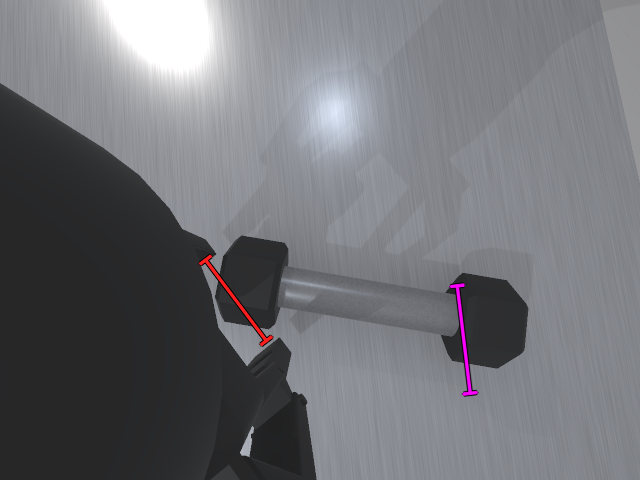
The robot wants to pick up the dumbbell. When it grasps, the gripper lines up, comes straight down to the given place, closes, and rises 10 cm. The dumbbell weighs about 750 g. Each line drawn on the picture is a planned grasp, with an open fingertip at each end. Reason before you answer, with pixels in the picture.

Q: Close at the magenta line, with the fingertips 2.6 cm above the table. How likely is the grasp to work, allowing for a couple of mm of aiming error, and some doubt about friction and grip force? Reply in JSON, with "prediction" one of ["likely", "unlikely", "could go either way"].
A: Open fingertips: (457, 285) and (470, 393)
Way in: a finger hits the dumbbell at (470, 285).
Answer: {"prediction": "unlikely"}
